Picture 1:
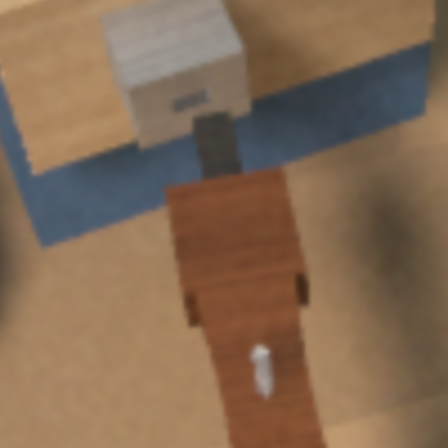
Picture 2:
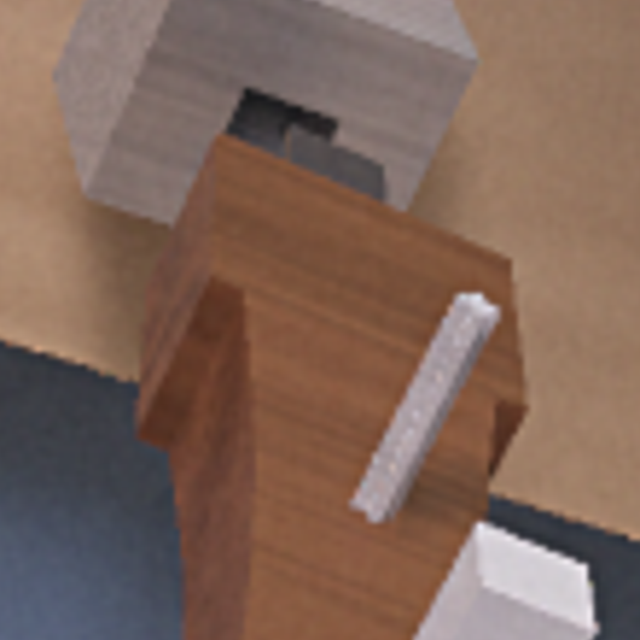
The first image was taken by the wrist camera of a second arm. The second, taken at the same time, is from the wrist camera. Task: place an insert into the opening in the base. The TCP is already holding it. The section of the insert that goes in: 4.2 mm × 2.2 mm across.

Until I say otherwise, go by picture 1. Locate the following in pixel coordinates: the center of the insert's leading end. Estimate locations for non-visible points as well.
[211, 119]
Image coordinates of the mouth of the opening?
[191, 100]
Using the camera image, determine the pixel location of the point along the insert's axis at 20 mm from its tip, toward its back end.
[242, 279]
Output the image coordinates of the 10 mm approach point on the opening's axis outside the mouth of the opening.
[223, 170]
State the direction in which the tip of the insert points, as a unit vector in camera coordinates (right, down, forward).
[-0.20, -0.77, 0.61]
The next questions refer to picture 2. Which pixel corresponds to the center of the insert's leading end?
[326, 166]
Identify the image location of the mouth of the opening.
[282, 129]
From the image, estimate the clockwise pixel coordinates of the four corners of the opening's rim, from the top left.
[245, 86], [341, 121], [318, 171], [222, 137]
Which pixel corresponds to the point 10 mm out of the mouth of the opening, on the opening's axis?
[325, 249]
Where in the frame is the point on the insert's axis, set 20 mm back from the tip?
[331, 392]
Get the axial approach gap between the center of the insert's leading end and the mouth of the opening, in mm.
3.6
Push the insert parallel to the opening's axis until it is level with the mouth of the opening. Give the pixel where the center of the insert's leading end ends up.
[310, 124]
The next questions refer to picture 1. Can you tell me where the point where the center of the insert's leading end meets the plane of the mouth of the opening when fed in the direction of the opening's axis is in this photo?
[200, 94]
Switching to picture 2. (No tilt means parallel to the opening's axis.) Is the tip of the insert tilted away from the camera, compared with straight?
Yes
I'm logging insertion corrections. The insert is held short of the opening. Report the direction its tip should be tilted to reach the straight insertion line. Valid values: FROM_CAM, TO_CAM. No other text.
TO_CAM
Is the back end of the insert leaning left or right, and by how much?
Left, 8°
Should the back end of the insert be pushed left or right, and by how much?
Right, 8°
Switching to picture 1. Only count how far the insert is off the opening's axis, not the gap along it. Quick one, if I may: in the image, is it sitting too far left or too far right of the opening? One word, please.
right
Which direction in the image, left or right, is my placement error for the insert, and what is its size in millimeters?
Right, 1.1 mm
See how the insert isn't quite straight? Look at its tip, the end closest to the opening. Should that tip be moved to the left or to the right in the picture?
Left
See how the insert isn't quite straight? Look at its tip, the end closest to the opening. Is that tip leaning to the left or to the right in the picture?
Right
